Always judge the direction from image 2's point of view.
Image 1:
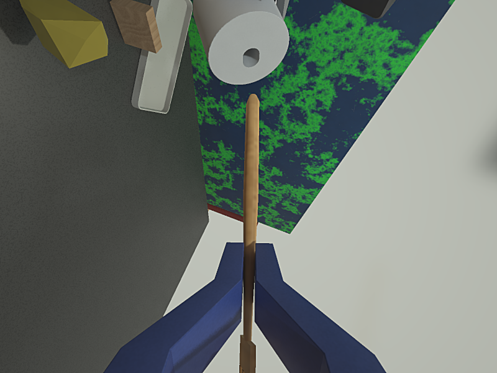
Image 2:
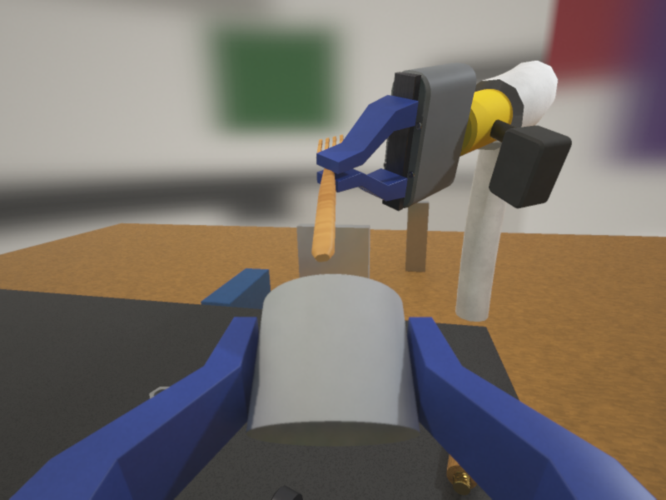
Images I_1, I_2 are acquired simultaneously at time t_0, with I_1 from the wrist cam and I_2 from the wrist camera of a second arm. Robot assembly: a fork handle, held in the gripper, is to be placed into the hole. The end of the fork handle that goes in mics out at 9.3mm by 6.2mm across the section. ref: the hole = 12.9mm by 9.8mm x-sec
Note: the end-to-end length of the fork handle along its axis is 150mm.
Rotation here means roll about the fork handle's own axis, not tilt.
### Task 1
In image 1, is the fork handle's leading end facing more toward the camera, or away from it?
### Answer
away

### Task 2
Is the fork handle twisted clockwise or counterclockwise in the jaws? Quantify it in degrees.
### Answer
counterclockwise, 13 deg

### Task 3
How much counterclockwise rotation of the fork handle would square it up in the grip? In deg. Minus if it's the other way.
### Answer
-13
